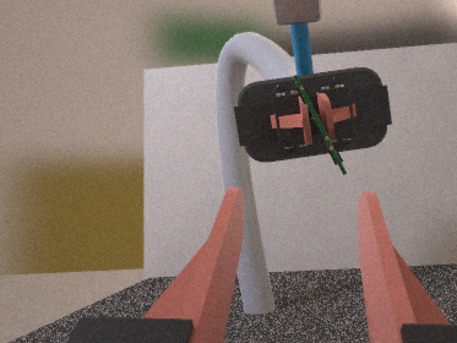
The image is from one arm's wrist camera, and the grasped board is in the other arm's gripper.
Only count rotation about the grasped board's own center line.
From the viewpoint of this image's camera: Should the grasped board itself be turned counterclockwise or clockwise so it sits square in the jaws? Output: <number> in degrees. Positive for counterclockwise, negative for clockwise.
-19
